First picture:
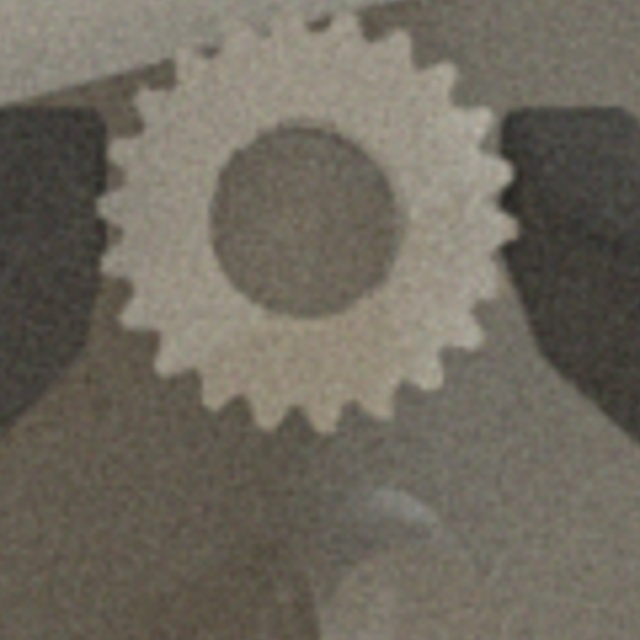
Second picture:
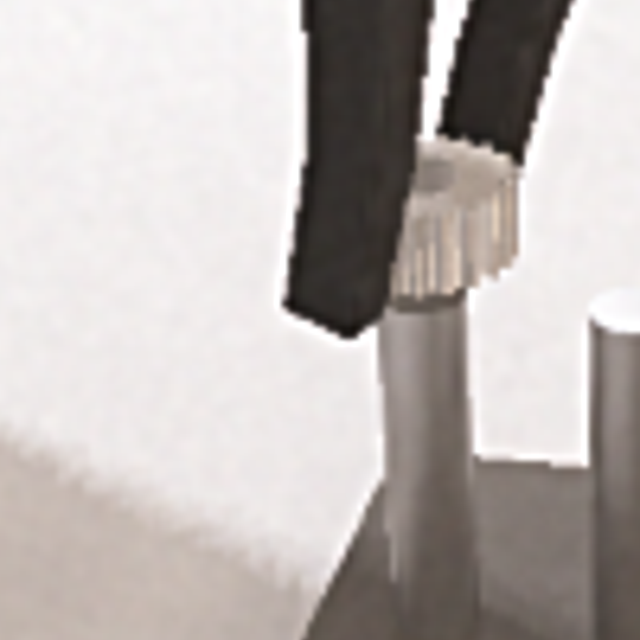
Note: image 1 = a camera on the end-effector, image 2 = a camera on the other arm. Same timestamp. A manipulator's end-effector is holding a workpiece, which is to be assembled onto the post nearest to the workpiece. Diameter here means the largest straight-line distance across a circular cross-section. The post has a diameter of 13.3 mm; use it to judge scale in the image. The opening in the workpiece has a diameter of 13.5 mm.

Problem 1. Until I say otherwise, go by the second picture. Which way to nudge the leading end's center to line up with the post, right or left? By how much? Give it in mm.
0 mm
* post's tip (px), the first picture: (301, 223)
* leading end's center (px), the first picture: (303, 221)
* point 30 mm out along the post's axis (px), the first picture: (310, 213)
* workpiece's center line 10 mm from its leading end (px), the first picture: (306, 218)
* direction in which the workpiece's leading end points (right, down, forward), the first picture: [0.00, 0.15, 0.99]
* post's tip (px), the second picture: (420, 292)
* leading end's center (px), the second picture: (418, 252)
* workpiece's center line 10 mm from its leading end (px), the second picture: (415, 186)
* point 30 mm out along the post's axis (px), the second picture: (411, 94)
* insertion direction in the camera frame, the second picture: [0.03, 0.84, 0.53]
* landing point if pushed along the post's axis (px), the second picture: (420, 292)
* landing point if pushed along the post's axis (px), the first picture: (301, 223)
